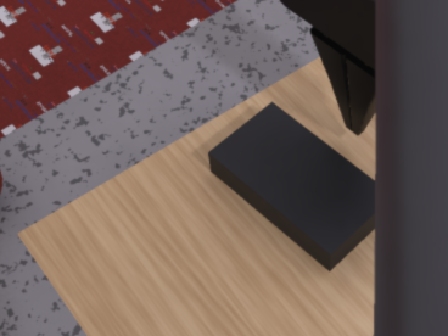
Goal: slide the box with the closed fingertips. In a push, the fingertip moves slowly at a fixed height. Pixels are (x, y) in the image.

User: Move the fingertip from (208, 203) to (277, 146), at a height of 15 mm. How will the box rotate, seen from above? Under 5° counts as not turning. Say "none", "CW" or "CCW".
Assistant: CW
